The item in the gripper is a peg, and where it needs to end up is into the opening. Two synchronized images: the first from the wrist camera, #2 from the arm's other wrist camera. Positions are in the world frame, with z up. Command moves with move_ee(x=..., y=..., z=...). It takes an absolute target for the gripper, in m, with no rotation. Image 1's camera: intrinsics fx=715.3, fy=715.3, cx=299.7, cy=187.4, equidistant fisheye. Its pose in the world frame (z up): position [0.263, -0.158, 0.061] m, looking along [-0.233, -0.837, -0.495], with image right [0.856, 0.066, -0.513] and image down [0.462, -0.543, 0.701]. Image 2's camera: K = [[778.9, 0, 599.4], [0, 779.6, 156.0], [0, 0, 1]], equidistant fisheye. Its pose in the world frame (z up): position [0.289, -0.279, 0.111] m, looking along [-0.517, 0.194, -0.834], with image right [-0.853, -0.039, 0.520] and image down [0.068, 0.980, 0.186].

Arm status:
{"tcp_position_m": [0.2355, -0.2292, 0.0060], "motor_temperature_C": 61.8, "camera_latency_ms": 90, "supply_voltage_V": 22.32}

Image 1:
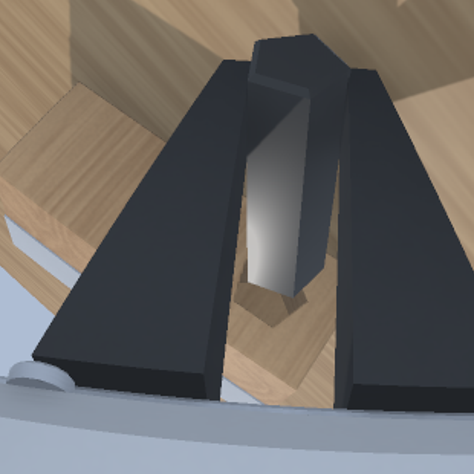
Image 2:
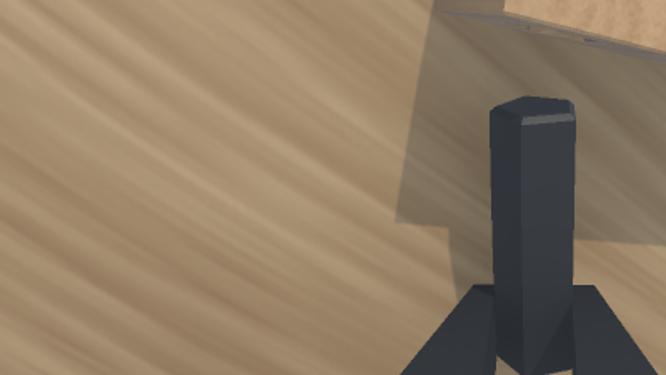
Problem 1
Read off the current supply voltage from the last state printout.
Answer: 22.32 V

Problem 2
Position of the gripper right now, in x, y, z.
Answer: [0.2355, -0.2292, 0.0060]
